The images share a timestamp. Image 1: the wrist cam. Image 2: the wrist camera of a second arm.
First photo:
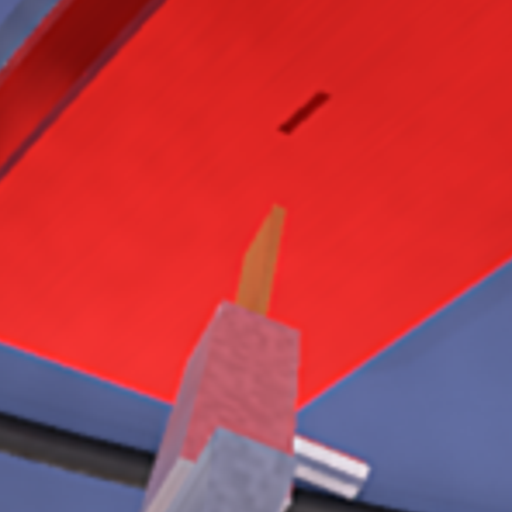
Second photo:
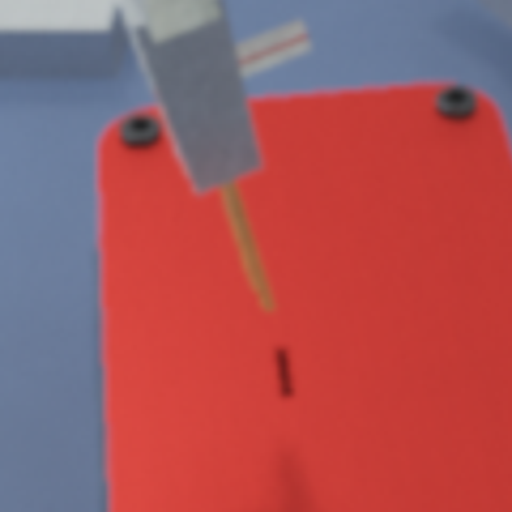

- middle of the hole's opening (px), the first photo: (303, 113)
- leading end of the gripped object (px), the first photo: (265, 231)
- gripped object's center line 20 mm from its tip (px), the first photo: (238, 372)
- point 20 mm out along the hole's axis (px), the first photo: (303, 275)
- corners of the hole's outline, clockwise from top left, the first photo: (276, 129), (319, 90), (332, 96), (288, 135)
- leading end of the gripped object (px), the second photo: (262, 294)
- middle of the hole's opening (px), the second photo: (284, 372)
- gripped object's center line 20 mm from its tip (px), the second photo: (211, 135)
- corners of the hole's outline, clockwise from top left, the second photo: (274, 347), (287, 346), (294, 397), (280, 398)
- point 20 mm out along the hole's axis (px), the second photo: (281, 232)
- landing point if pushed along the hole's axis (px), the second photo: (264, 393)
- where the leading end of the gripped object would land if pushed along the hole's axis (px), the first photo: (267, 118)
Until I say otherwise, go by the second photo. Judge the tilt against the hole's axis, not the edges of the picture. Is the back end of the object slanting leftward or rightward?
It slants leftward.
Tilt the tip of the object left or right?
Left
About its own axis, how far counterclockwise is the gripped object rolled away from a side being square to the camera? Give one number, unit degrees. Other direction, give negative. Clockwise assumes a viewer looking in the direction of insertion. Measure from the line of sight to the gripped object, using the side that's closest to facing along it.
+5.8
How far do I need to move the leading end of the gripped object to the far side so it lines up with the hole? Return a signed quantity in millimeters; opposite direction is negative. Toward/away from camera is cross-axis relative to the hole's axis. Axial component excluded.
+2.9
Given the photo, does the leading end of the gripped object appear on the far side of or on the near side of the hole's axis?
near side
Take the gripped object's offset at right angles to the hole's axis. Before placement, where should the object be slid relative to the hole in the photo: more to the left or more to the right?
It should be slid more to the right.
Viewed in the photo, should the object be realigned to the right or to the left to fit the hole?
Right
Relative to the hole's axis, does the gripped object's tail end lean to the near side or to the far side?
far side
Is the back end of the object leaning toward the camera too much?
No
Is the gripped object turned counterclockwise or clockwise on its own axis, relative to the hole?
counterclockwise
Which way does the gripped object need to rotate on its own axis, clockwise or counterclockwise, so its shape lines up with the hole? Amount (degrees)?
12.1 degrees clockwise
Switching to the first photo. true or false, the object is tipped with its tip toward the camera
false
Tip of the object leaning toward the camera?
No
